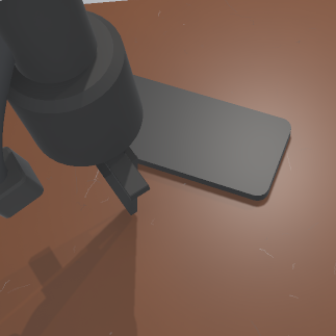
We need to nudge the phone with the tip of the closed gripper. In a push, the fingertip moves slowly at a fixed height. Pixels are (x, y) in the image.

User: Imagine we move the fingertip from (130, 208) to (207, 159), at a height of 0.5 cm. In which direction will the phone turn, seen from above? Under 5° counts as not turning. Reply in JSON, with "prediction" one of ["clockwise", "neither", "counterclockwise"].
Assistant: {"prediction": "counterclockwise"}
